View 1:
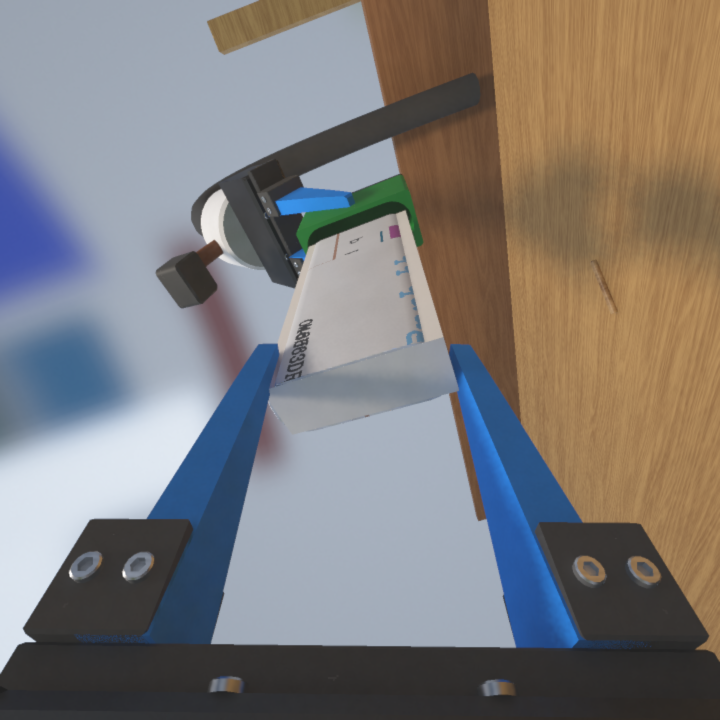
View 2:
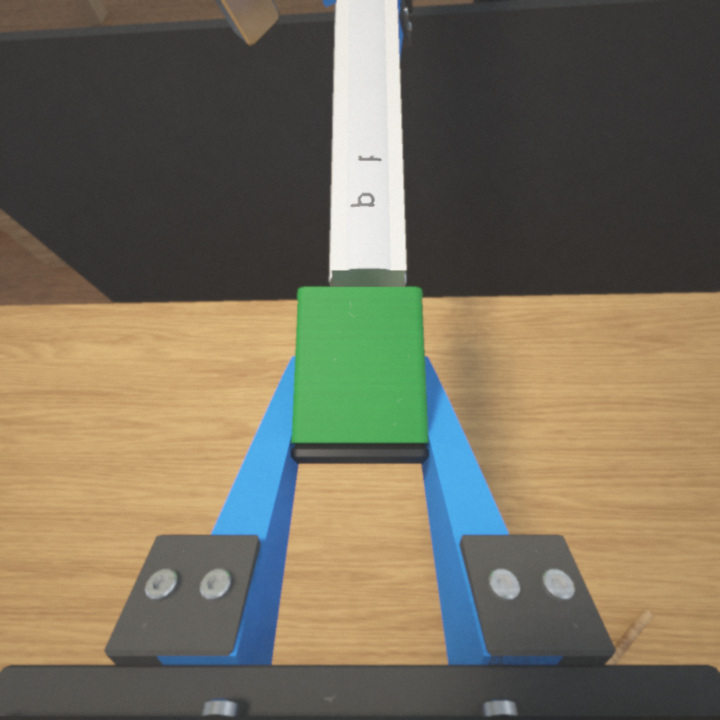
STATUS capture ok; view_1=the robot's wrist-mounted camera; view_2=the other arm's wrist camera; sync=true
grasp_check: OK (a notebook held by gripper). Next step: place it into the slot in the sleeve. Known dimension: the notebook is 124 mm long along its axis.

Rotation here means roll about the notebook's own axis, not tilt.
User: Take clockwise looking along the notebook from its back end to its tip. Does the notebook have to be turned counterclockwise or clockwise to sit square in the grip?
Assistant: Clockwise
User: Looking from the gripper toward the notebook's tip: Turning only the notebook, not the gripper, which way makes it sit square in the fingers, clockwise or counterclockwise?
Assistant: Clockwise
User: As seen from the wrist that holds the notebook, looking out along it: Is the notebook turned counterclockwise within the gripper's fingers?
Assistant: Yes
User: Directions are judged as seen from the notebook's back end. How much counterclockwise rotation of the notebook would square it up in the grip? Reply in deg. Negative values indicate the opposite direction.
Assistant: -21
